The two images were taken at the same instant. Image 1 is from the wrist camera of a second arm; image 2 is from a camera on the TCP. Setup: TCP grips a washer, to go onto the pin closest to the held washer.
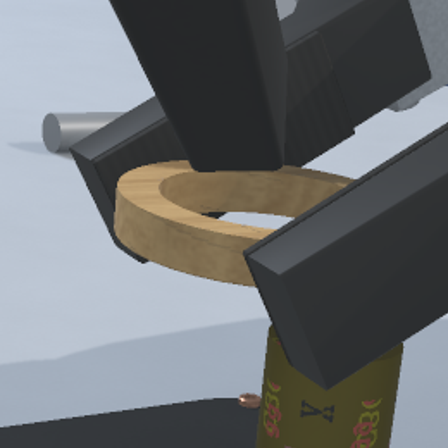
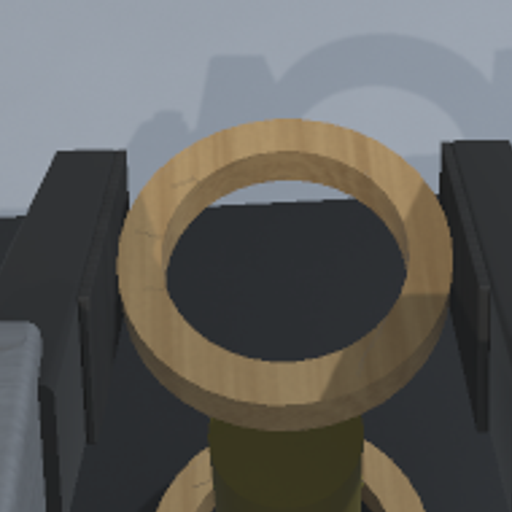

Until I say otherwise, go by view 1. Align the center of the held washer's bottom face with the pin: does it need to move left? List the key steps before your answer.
Leading end at (267, 243), pin at (336, 337)
Gap along the axis ≈ 14.1 mm
Pushed straight on, it lands at (257, 344)
Its miss has a component of 77.9 px left
Scale that way ≈ 7.36 px/mm
Offset = 77.9 / 7.36 = 10.6 mm
Final answer: no
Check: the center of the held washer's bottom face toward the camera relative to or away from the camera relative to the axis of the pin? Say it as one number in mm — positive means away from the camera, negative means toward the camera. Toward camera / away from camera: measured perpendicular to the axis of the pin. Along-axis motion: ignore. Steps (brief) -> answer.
View 1: leading end at (267, 243), pin at (336, 337)
View 2: leading end at (286, 279), pin at (285, 432)
Let g be the gap along the axis, d the offset away from view 1's camera, and s the offset to the right in view 1
s ≈ -10.6 mm
In view 1 it looks 11.1 mm out along the axis: 0.94 g + 0.33 d + 0.01 s = 11.1
In view 2 it looks 0.6 mm across the axis (right is positive): 0.82 d - 0.57 s = 0.6
Solving: g = 14.3 mm, d = -6.6 mm
Final answer: -6.6
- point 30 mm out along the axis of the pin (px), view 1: (363, 124)
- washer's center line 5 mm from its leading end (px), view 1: (271, 206)
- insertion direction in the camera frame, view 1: [-0.14, 0.93, 0.35]
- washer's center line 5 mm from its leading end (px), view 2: (285, 255)
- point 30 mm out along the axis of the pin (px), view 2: (281, 296)
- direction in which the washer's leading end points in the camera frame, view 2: [0.00, 0.73, 0.69]
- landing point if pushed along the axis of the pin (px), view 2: (287, 341)
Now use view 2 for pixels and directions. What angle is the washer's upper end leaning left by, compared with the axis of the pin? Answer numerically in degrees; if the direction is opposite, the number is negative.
0
